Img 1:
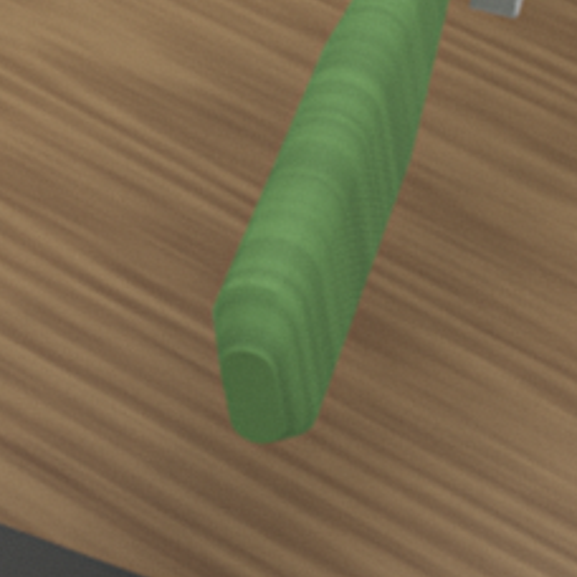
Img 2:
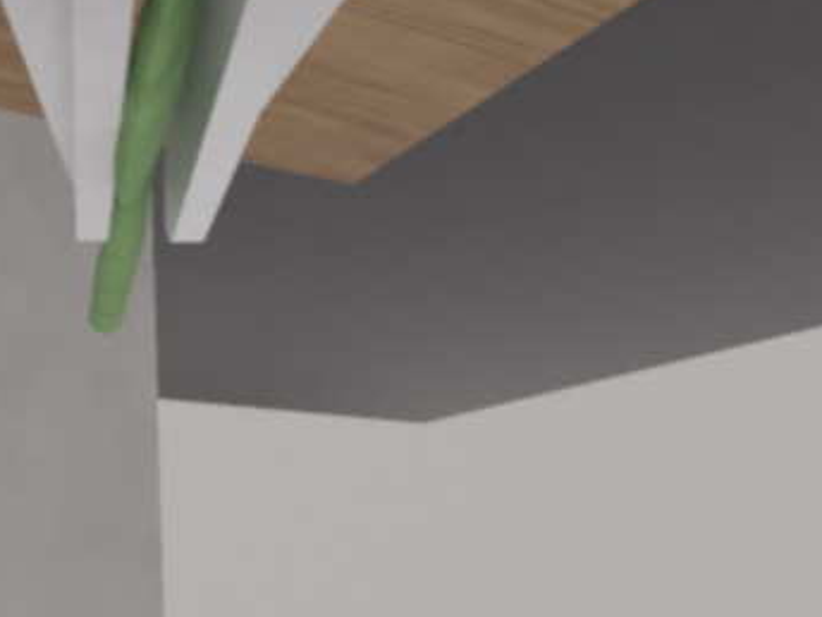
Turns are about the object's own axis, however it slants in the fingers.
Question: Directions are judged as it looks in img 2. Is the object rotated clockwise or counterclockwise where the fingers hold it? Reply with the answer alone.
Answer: clockwise
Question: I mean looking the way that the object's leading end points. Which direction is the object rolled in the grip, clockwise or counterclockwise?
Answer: clockwise
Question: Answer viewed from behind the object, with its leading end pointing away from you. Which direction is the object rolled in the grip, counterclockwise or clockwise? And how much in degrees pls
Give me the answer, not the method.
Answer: clockwise, 16°
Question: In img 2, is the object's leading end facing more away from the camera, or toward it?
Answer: away
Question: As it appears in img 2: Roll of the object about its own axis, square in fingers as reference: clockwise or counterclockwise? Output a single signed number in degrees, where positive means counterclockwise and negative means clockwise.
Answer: -16
